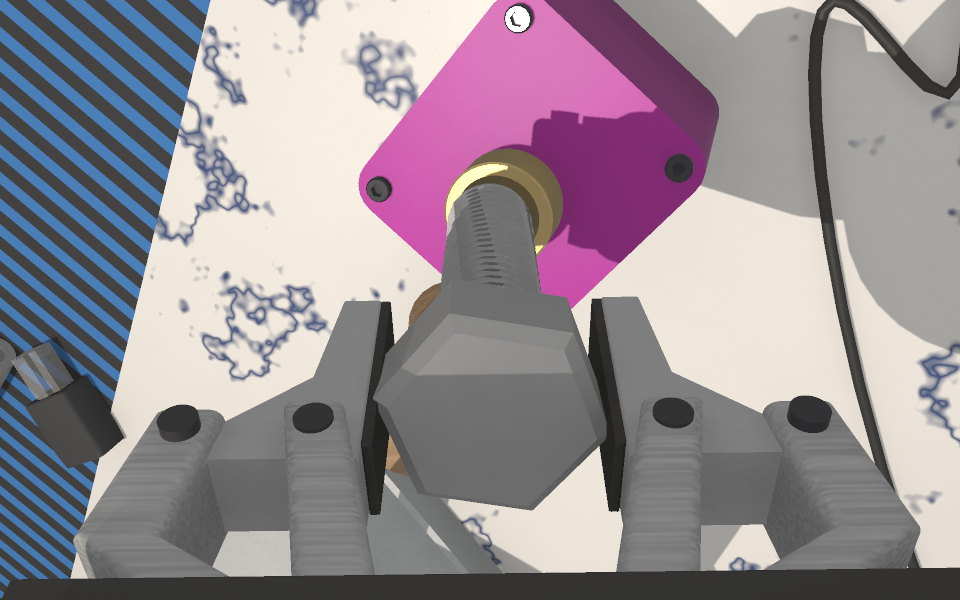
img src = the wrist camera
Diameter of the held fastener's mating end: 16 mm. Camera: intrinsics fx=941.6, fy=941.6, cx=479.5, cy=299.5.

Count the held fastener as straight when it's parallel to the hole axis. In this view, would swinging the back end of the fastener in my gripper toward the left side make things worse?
No

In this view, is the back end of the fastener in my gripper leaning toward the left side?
No

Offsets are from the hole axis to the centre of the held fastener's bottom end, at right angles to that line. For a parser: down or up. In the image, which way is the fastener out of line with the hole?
up

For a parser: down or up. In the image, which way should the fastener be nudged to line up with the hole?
down

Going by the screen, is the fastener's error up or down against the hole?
The error is up on the screen.
